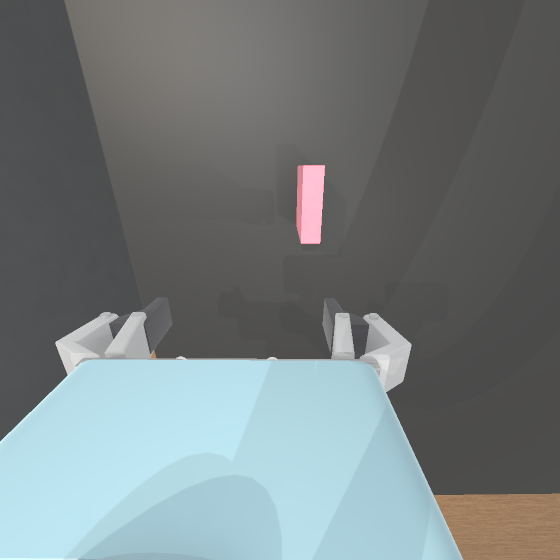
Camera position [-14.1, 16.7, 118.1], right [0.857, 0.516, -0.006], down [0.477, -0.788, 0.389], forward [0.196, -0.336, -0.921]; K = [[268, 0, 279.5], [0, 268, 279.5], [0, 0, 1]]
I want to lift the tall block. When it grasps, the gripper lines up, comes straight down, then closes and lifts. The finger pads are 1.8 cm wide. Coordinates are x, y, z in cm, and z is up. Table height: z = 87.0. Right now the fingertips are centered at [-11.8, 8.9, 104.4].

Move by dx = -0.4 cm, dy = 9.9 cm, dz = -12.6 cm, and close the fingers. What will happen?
It's held firmly, and lifts cleanly.

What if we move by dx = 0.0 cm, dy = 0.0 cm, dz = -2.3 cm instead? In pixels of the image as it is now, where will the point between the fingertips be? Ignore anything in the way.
[250, 294]

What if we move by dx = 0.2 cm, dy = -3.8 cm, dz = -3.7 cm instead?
[231, 325]
